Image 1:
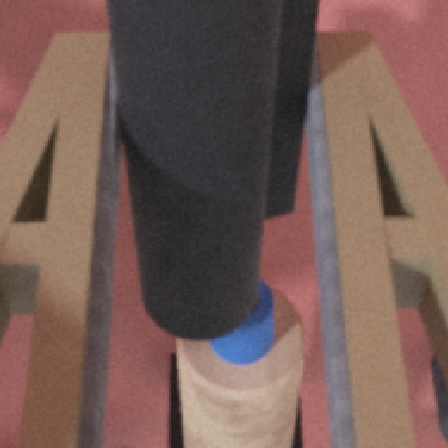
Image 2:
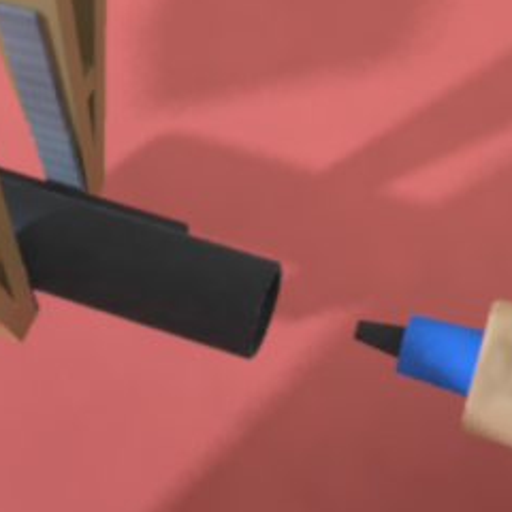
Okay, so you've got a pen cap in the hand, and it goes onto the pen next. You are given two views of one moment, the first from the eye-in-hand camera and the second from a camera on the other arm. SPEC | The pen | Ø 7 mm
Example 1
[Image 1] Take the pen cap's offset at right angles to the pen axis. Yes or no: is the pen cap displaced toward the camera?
Yes
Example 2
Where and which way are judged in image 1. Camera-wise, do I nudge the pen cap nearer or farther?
farther
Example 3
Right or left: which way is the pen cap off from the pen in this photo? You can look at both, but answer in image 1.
It's off to the left.
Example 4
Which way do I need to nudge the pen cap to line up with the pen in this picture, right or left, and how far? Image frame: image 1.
Right, 4 mm
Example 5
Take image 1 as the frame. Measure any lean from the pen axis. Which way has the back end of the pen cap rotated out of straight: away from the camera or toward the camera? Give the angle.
Toward the camera, 2.0°
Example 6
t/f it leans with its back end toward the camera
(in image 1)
true
